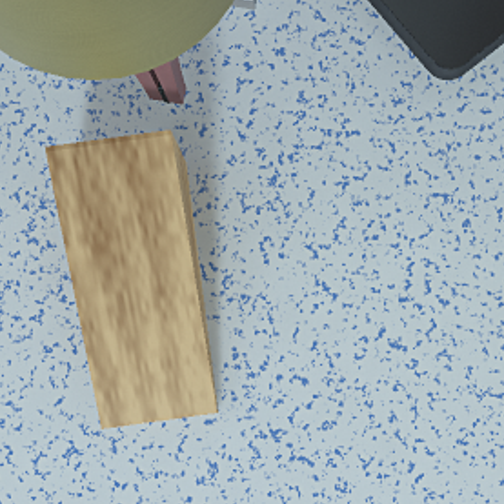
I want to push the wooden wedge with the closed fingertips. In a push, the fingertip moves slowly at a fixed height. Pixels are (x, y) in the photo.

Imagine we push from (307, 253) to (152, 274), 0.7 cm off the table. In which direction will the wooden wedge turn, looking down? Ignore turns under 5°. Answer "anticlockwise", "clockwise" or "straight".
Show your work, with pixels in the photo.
In the photo, it goes mostly left.
The center of mass is at (134, 251). Projected to the push's height, it's at (137, 254).
The push's line passes below the center of mass.
Pushing left, below the center of mass, turns it clockwise.
Answer: clockwise
